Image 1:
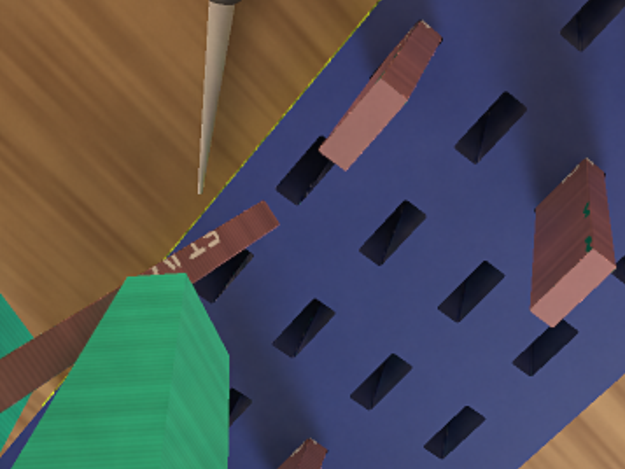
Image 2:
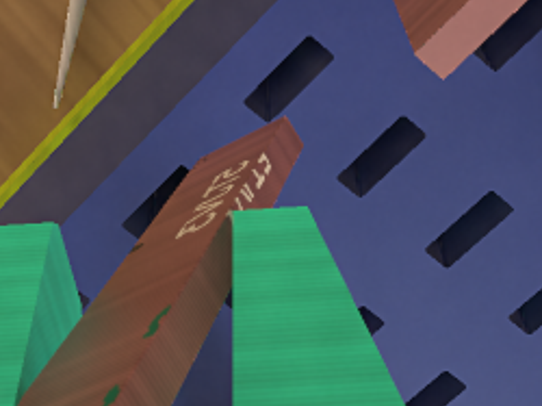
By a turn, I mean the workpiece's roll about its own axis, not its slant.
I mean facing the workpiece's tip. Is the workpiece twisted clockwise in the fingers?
yes
